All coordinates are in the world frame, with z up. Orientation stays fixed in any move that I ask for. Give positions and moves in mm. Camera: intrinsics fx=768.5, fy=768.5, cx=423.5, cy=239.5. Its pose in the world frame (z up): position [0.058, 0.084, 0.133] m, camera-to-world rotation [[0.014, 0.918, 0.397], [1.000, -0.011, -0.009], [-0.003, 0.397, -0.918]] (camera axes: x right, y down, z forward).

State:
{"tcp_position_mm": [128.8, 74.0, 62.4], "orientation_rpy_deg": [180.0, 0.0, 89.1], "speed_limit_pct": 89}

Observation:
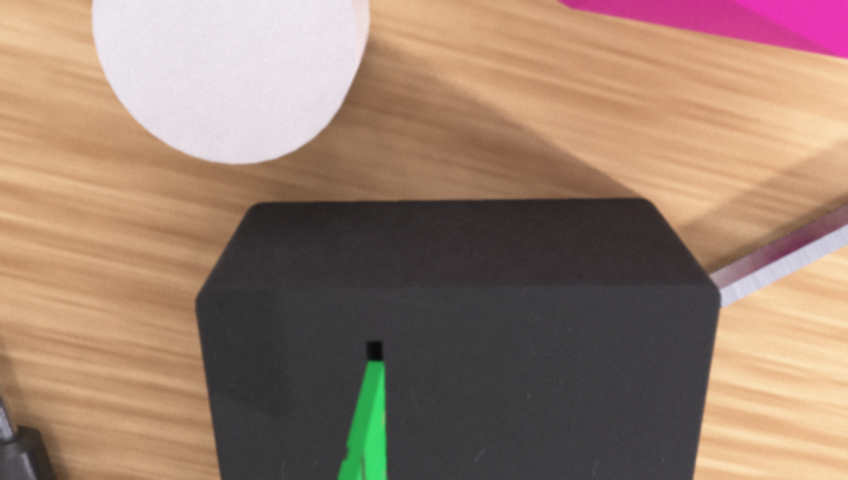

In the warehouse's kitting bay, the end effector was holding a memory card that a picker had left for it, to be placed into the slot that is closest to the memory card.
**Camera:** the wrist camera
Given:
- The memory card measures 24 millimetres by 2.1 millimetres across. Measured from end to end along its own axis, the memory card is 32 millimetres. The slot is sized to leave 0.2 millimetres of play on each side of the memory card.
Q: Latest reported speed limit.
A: 89%

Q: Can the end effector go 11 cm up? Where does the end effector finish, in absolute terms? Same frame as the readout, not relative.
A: [128.8, 74.0, 172.4]
